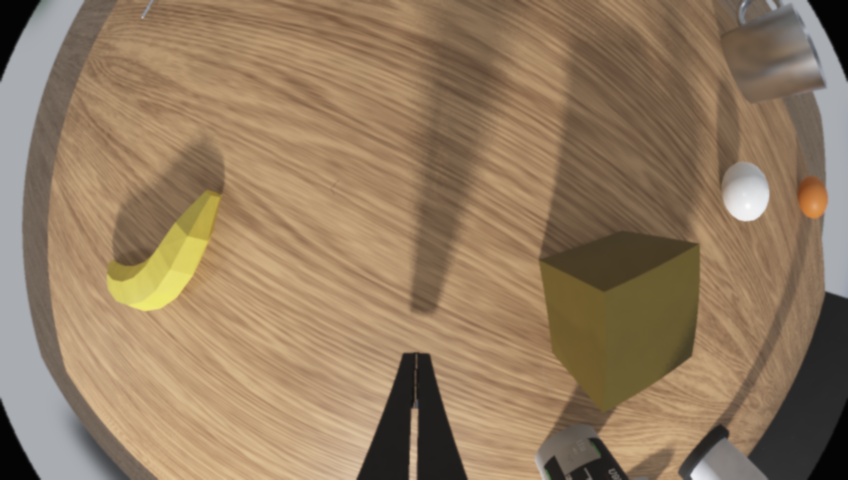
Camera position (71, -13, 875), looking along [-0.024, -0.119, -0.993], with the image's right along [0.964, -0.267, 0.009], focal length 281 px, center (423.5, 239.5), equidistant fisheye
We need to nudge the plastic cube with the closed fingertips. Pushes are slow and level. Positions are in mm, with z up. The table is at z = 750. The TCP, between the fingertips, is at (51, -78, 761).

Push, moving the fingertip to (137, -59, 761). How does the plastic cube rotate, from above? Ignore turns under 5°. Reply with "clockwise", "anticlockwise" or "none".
clockwise
